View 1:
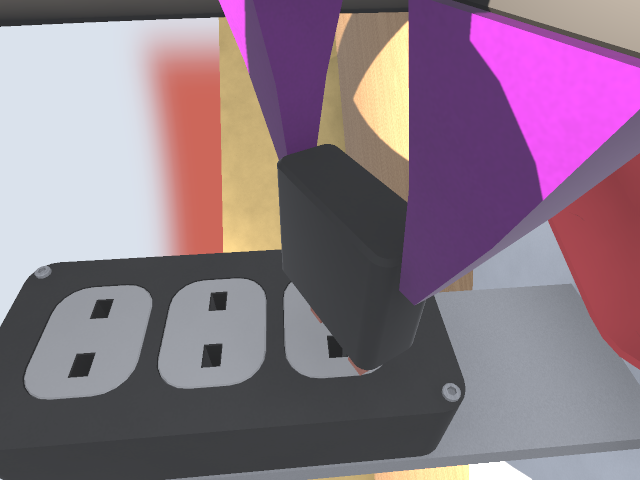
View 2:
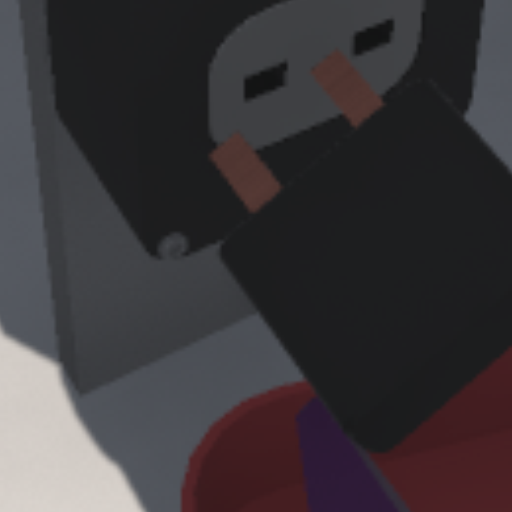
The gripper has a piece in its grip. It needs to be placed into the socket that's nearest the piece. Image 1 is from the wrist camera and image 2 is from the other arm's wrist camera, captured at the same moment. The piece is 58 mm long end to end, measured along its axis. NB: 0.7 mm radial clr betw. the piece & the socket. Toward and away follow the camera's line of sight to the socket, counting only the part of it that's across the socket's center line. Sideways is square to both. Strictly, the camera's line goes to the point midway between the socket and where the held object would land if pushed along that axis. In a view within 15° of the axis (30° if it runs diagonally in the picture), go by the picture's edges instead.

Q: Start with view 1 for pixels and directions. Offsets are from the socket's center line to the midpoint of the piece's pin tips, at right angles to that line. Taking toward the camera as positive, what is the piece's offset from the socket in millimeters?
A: 12 mm
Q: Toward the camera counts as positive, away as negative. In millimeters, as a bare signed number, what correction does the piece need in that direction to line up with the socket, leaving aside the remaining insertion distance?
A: -12
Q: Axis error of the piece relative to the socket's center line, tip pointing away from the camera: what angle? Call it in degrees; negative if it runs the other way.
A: -2
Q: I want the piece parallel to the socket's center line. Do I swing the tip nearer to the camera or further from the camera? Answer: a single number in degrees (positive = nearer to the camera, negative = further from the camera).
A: -2
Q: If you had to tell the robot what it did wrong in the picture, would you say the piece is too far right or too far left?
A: I'd say it's too far right.
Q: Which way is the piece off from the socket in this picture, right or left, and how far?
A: Right, 2 mm
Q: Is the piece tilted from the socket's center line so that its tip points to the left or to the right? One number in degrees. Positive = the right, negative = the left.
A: -1
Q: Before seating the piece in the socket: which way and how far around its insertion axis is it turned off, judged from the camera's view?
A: counterclockwise 27°
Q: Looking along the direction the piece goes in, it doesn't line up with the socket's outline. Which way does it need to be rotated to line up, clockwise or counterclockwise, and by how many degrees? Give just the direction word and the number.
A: clockwise 27
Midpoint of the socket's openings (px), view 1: (333, 318)
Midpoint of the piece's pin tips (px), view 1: (338, 339)
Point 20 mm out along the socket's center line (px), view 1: (335, 281)
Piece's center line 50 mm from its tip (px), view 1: (350, 219)
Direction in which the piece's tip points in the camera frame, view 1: [-0.02, 0.73, 0.68]
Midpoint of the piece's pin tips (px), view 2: (276, 104)
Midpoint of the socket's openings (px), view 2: (319, 59)
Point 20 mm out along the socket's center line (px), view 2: (379, 133)
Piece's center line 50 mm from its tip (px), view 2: (442, 313)
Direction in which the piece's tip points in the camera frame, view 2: [-0.57, -0.59, 0.57]
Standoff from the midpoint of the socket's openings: 5 mm
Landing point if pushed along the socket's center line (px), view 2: (261, 84)
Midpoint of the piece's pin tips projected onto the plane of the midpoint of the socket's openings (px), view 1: (338, 348)
